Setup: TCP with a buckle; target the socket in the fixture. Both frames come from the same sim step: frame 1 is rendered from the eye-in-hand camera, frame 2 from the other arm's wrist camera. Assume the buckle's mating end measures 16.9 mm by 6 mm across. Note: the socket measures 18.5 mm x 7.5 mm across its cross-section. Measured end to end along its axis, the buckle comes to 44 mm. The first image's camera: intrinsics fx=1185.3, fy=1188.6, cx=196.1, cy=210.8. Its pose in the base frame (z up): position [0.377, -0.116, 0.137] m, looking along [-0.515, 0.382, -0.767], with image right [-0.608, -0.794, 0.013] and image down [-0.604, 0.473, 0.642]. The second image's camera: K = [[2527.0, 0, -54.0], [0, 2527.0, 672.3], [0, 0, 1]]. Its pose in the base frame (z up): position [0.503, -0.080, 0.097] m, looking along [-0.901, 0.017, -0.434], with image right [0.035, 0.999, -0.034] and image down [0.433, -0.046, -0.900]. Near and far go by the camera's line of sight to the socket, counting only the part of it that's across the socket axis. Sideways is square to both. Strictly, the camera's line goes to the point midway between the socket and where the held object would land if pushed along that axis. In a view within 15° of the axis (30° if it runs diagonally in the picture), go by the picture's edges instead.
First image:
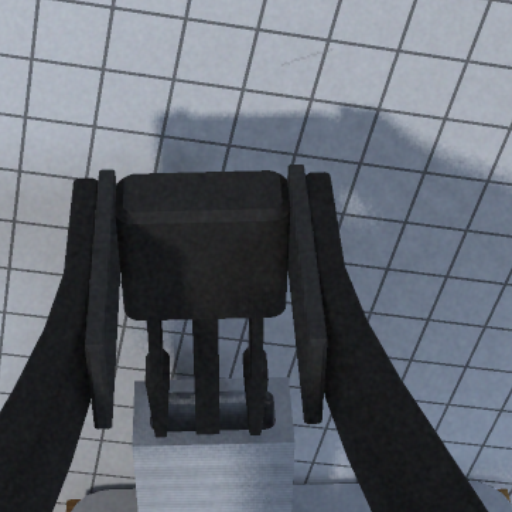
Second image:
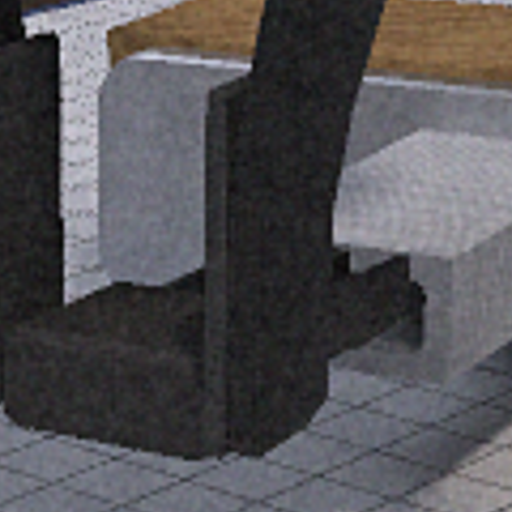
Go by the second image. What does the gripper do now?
Shift the buckle 0.0024 m toward the bottom of the picture and 0.0027 m to the far side. Then guide it straight in.
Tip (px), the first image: (207, 419)
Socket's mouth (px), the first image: (212, 410)
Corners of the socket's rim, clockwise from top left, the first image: (150, 393), (273, 389), (276, 429), (149, 432)
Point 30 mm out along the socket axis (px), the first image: (209, 260)
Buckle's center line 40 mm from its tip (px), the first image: (202, 215)
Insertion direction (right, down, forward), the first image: [0.02, 0.77, 0.64]
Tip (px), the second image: (335, 277)
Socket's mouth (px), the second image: (337, 305)
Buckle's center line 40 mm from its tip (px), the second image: (123, 383)
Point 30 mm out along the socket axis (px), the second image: (186, 396)
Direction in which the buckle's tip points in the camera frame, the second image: [0.56, -0.34, 0.75]
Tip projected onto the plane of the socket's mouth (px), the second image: (345, 271)
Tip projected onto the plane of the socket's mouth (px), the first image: (207, 429)
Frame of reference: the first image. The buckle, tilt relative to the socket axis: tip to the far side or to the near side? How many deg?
Far side, 2°
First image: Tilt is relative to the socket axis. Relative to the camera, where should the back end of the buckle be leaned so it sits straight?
Away from the camera
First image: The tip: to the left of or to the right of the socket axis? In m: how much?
Left, 0.0007 m
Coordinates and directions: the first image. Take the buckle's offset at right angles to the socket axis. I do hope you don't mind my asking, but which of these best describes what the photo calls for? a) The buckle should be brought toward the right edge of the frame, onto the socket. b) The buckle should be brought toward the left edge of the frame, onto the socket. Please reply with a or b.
a
